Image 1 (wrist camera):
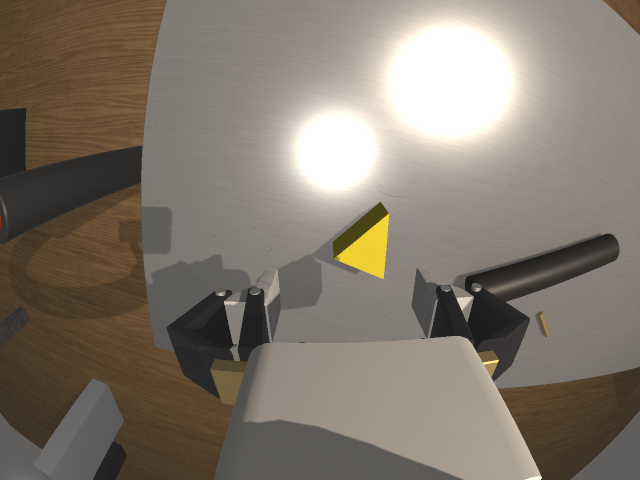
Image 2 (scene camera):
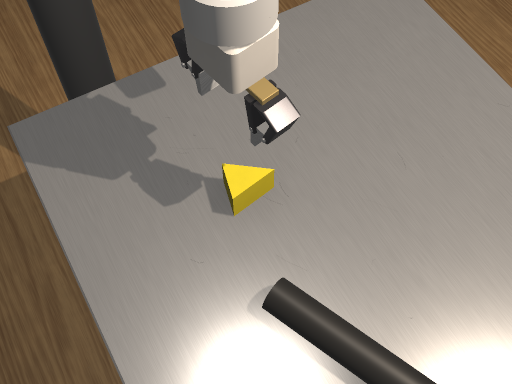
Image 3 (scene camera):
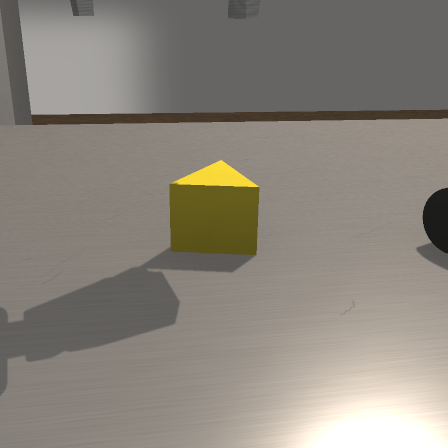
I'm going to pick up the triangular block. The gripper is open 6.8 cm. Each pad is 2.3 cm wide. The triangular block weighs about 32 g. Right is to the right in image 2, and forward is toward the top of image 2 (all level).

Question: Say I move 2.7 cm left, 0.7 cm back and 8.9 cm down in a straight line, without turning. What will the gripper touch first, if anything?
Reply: The triangular block
